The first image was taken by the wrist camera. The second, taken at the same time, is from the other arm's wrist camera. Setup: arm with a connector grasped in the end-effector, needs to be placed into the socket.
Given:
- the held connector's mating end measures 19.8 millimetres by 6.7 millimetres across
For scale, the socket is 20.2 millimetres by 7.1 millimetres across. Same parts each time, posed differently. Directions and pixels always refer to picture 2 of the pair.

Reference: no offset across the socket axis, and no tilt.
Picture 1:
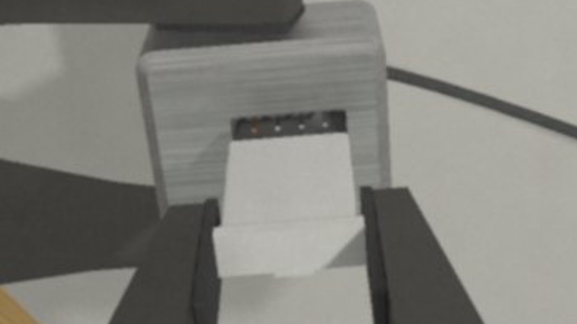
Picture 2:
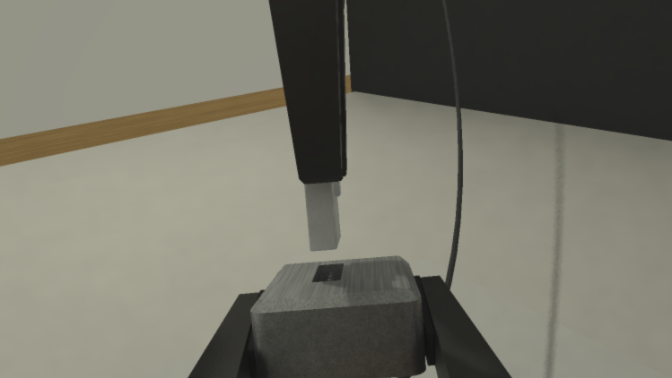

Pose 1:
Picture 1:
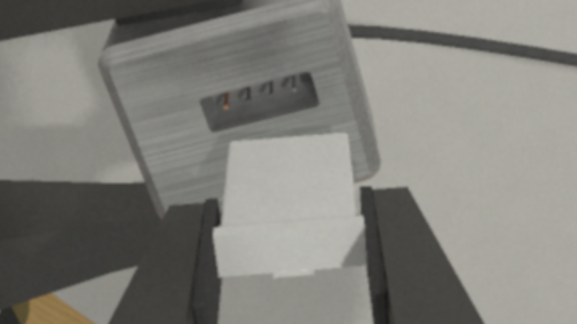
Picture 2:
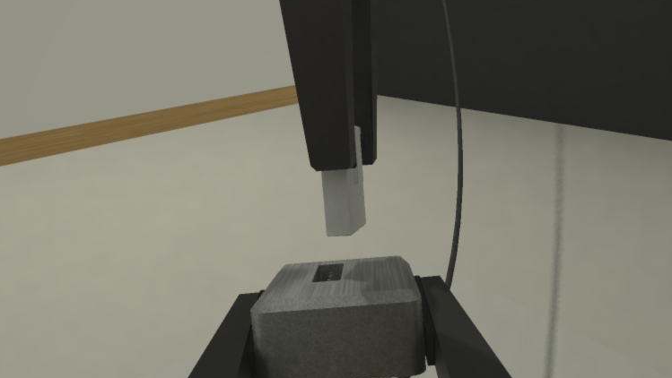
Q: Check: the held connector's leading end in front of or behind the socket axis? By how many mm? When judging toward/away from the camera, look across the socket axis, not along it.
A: behind, 3 mm

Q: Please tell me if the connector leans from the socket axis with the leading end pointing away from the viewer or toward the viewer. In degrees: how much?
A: 0.0 deg

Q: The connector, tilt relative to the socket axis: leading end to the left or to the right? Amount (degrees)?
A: 0.0 deg

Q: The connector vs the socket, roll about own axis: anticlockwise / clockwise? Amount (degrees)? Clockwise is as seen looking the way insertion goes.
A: clockwise, 10.7 deg

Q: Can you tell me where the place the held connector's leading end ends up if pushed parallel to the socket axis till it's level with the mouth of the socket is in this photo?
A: (350, 267)

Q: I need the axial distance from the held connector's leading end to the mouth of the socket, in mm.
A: 10 mm
